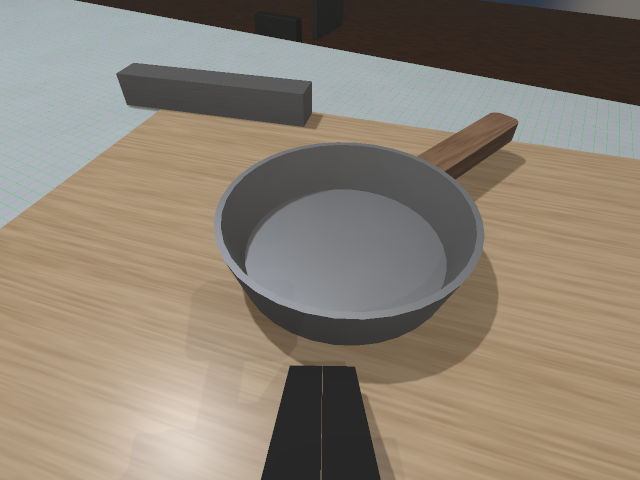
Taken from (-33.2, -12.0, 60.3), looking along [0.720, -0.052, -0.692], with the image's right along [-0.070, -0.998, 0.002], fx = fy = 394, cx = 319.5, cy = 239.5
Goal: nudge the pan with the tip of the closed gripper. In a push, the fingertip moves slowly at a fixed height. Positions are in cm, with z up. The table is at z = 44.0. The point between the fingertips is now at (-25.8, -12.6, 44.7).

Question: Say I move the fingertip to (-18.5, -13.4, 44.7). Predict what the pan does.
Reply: It slides, and turns clockwise by about 5° (seen from above).
